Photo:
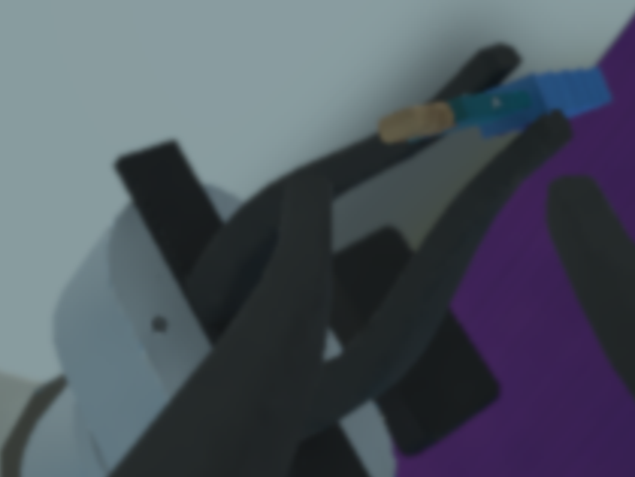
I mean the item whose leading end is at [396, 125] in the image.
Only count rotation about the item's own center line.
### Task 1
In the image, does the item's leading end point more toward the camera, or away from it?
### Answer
toward
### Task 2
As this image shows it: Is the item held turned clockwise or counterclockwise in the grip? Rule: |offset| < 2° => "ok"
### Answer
clockwise
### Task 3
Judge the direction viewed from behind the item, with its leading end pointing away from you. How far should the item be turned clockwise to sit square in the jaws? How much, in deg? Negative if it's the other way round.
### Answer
+16.4
